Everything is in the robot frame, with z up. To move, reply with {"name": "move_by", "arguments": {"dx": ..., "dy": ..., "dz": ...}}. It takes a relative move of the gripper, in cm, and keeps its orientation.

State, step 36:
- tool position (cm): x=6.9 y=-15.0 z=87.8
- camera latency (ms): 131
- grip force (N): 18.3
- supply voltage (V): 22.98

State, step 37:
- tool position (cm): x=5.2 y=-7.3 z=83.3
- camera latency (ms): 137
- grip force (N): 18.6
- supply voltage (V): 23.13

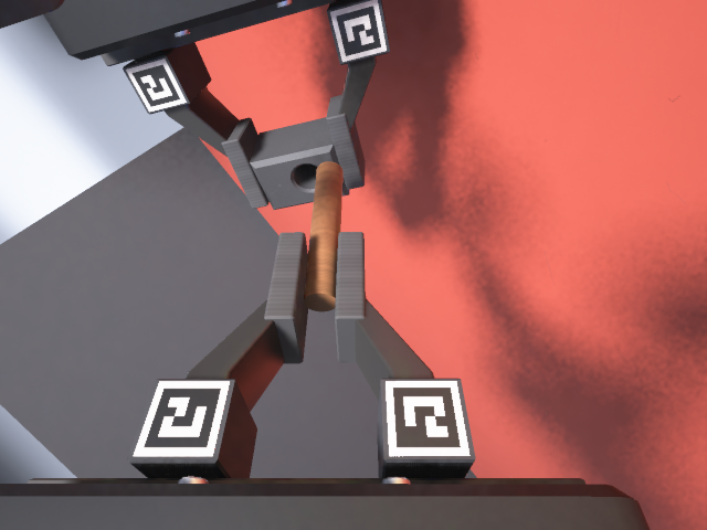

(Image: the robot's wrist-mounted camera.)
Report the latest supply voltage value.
23.13 V
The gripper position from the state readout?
x=5.2 y=-7.3 z=83.3
